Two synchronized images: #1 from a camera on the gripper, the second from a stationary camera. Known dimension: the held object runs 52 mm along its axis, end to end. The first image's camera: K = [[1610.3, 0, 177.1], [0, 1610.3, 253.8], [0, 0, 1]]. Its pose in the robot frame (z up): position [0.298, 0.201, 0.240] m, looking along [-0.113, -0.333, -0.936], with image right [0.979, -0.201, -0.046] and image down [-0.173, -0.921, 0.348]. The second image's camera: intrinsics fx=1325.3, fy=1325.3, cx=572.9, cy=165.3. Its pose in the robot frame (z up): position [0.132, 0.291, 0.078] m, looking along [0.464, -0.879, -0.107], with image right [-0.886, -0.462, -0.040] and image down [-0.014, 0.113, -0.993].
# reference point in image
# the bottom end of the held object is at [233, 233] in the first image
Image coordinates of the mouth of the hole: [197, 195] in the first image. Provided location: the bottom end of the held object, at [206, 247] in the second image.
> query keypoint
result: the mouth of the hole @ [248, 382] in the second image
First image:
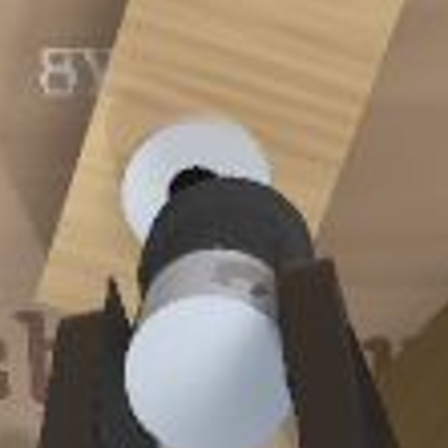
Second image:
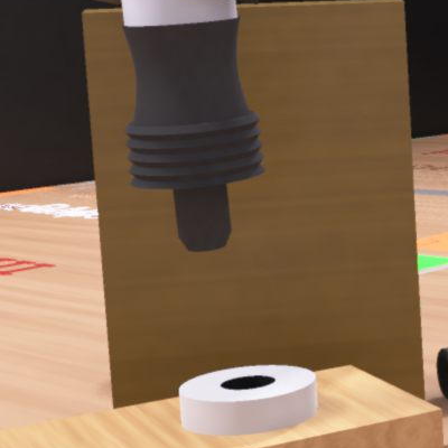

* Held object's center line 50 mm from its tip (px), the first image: [211, 369]
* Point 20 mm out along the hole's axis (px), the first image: [191, 243]
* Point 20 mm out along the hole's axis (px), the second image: [239, 259]
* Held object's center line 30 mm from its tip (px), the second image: [185, 60]
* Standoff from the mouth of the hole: 0.0220 m
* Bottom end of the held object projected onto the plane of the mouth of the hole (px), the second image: [216, 381]
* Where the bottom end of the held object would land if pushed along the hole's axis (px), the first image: [235, 181]
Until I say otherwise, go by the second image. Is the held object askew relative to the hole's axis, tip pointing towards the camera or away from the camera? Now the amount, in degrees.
Away, 4°
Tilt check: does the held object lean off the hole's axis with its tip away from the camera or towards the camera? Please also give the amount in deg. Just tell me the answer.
Away, 4°
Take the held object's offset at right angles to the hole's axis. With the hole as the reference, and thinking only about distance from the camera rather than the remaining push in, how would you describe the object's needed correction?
Closer to the camera
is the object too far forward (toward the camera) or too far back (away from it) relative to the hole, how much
too far back, 3.2 mm
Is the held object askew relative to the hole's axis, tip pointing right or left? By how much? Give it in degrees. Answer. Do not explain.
Right, 2°
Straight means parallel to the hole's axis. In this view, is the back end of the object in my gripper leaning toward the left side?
Yes
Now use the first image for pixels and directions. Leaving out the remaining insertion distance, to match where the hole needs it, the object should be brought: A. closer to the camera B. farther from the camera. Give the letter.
B
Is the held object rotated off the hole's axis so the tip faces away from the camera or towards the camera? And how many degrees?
Away, 4°
